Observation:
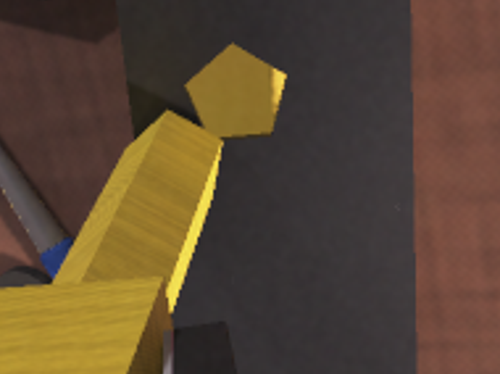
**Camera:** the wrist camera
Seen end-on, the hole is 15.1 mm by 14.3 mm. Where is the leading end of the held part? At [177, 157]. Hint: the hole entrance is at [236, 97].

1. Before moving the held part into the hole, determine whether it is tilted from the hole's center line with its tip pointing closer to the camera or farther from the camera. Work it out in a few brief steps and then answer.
Tip at [177, 157]
50 mm back along its center line: [105, 319]
If it were straight, that would be at [157, 304]
The difference has a component of 20.1 px farther from the camera
At about 7.89 px/mm, that's 20.1 / 7.89 = 2.5 mm
Its back end leans asin(2.5 / 50) = 3° that way, so its tip points closer to the camera
Answer: closer

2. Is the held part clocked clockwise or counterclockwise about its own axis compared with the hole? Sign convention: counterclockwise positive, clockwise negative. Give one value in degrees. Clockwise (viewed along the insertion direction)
3

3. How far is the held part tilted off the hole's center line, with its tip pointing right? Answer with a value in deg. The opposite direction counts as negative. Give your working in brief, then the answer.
Tip at [177, 157]
50 mm back along its center line: [105, 319]
If it were straight, that would be at [157, 304]
The difference has a component of 50.8 px left
At about 8.81 px/mm, that's 50.8 / 8.81 = 5.8 mm
Its back end leans asin(5.8 / 50) = 7° that way, so its tip points right
Answer: 7

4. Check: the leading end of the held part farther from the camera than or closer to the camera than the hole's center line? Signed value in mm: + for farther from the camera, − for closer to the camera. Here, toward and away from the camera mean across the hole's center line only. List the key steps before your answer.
Tip at [177, 157], hole at [236, 97]
Gap along the axis ≈ 2.1 mm
Pushed straight in, it lands at [178, 152]
Its miss has a component of 59.7 px farther from the camera
Scale that way ≈ 6.53 px/mm
Offset = 59.7 / 6.53 = 9.1 mm
Answer: 9.1
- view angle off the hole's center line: 16 degrees
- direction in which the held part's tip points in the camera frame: [0.17, -0.51, 0.84]
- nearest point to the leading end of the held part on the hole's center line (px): [236, 101]
